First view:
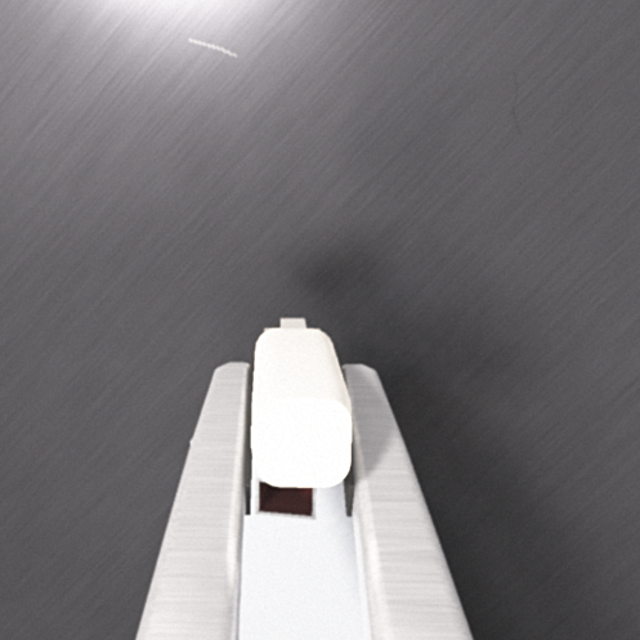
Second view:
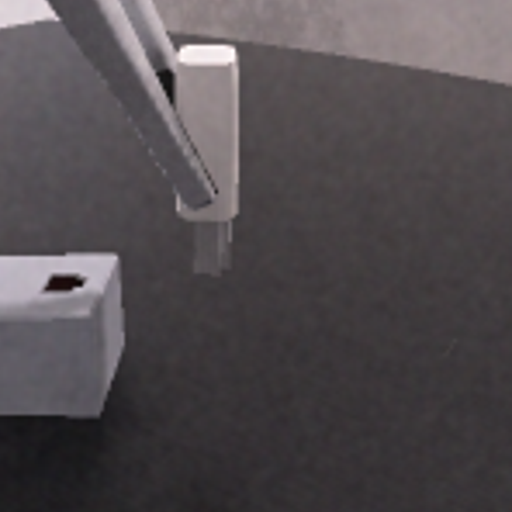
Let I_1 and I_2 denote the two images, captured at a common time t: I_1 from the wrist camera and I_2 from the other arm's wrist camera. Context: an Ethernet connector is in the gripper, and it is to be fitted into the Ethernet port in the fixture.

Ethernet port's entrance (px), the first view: (285, 498)
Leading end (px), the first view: (291, 344)
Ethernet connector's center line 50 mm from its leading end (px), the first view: (302, 431)
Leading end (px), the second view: (207, 262)
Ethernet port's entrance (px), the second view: (61, 283)
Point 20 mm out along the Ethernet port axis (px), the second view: (54, 208)
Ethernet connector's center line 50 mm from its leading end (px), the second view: (206, 72)
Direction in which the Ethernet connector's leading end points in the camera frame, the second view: [0.04, 0.76, 0.65]
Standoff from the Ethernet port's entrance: 5.6 mm
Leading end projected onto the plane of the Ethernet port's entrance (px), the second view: (208, 284)
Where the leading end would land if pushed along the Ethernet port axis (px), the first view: (295, 336)
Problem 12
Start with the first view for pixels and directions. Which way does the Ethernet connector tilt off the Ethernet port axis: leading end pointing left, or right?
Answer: Left
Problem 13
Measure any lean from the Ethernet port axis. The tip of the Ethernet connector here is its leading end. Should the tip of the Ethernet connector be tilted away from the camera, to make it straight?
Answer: No
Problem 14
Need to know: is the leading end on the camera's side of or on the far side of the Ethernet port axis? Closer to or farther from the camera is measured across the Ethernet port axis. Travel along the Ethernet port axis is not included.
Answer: Camera's side
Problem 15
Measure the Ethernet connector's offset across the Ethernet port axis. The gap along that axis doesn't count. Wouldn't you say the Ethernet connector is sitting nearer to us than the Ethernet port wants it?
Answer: Yes
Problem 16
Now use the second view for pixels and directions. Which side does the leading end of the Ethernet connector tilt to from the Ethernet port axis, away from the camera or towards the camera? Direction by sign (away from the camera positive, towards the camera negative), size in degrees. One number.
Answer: 9
